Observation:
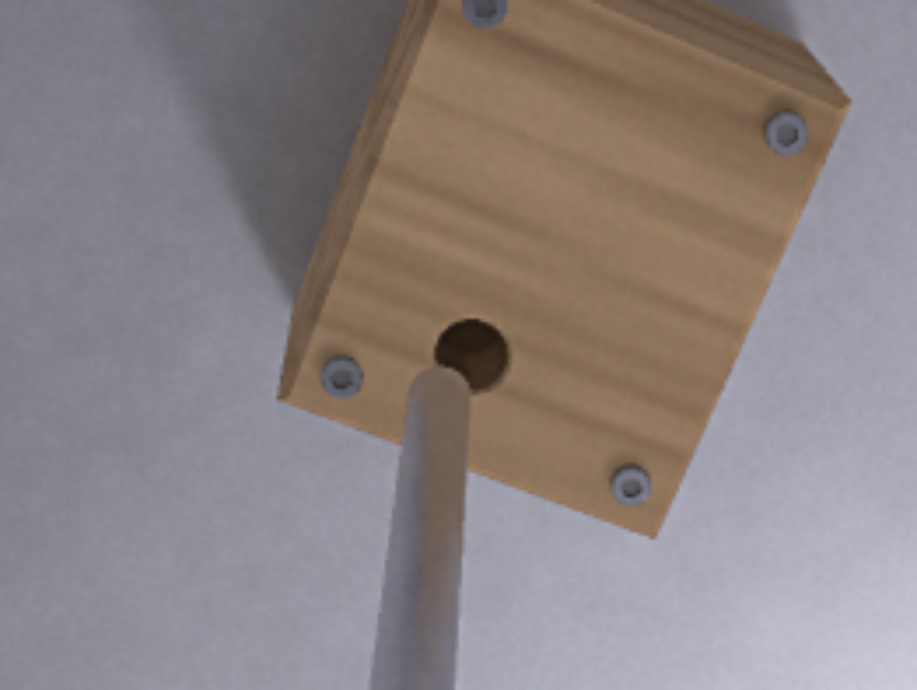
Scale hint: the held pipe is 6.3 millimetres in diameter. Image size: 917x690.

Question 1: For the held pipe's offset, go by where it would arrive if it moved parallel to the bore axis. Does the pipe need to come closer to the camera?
No.
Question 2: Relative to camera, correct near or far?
Far
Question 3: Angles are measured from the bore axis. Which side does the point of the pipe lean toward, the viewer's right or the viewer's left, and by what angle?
The viewer's right, 2.1°
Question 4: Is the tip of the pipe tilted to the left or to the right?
The tip is tilted to the right.
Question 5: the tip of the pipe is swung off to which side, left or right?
right
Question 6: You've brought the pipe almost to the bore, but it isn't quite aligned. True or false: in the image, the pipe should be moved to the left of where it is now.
False
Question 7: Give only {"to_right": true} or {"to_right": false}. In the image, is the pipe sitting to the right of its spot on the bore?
{"to_right": false}
